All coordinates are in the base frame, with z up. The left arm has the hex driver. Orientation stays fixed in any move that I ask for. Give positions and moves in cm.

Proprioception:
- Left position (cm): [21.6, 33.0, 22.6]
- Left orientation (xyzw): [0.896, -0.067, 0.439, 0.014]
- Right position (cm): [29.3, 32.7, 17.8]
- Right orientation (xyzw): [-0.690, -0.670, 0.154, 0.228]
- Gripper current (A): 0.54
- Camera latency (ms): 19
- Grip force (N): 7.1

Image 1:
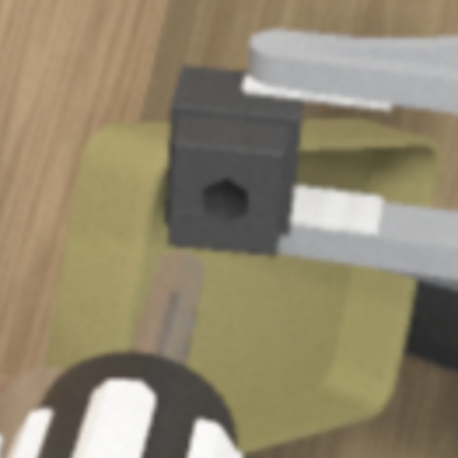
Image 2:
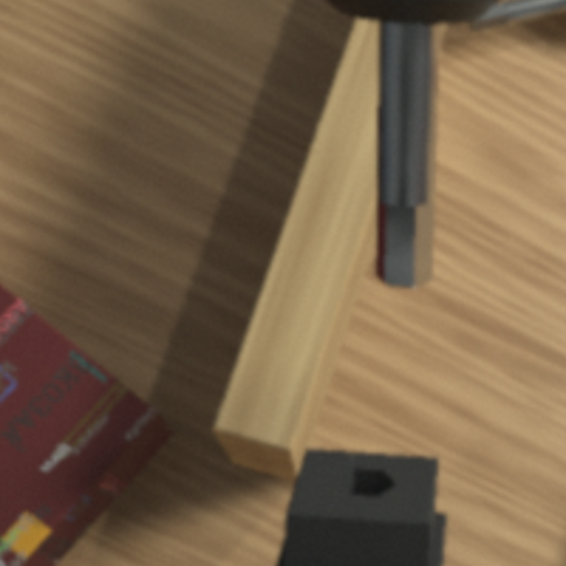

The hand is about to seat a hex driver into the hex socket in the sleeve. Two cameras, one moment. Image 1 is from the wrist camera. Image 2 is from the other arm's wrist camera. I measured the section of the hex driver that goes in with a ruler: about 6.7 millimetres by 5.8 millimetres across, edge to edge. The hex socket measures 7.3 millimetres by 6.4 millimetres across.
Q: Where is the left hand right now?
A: [21.6, 33.0, 22.6]
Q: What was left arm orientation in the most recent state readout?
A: [0.896, -0.067, 0.439, 0.014]
